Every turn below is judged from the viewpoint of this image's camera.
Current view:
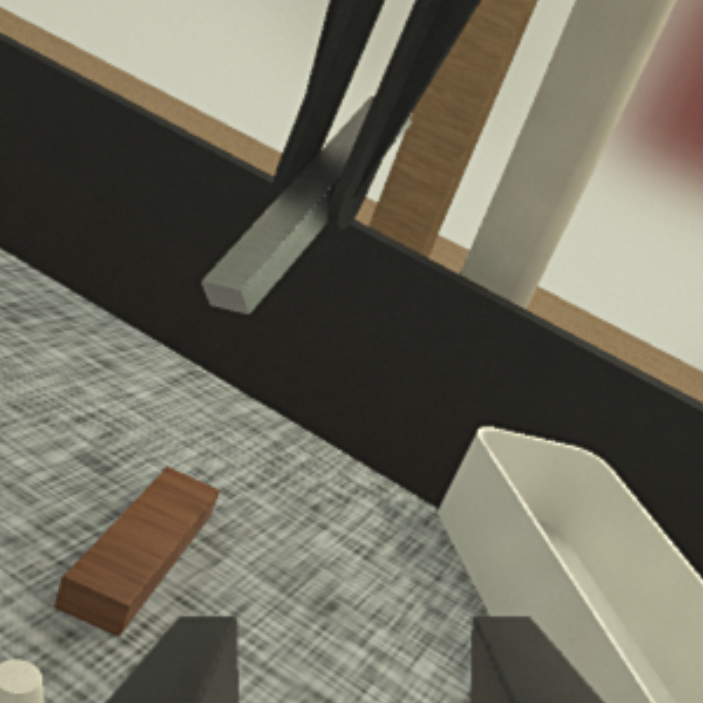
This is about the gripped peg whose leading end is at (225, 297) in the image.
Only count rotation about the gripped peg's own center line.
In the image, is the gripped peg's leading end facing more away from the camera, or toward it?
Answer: toward
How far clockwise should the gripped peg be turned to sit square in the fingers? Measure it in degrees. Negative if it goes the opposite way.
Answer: 21
